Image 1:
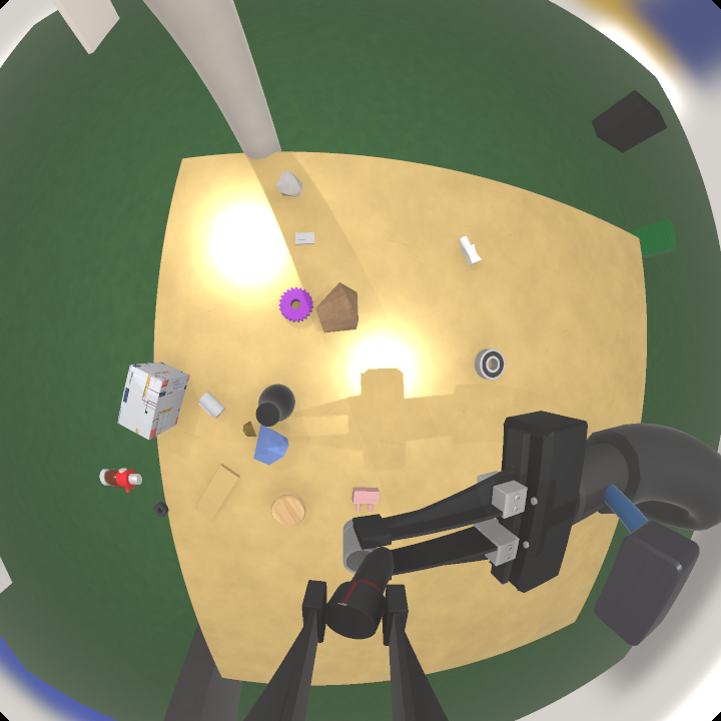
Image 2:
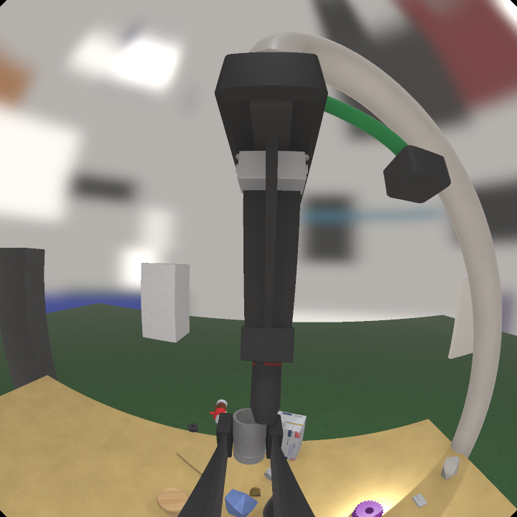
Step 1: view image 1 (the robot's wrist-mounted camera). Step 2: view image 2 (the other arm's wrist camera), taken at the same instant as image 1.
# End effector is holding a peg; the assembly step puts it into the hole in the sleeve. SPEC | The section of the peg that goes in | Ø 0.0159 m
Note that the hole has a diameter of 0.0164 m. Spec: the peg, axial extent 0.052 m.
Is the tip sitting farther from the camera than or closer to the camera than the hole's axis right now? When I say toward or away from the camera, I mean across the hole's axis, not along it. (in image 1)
Closer
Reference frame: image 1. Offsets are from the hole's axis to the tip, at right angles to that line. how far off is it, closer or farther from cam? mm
closer, 6 mm
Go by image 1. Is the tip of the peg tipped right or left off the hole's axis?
Right
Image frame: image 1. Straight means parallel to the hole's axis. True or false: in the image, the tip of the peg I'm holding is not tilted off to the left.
True
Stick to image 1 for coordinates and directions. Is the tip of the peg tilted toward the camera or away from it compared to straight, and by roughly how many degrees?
Away from the camera, 3°
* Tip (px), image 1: (383, 553)
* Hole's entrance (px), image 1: (361, 561)
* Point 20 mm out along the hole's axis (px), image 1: (363, 585)
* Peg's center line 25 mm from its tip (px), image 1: (369, 582)
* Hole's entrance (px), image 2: (250, 416)
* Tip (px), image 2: (264, 422)
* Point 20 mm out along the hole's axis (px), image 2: (251, 387)
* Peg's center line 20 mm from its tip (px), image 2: (265, 387)
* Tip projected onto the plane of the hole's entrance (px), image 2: (263, 428)
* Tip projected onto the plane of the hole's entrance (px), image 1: (382, 549)
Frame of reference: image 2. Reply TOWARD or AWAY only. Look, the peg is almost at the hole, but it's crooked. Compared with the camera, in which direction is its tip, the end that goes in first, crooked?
TOWARD
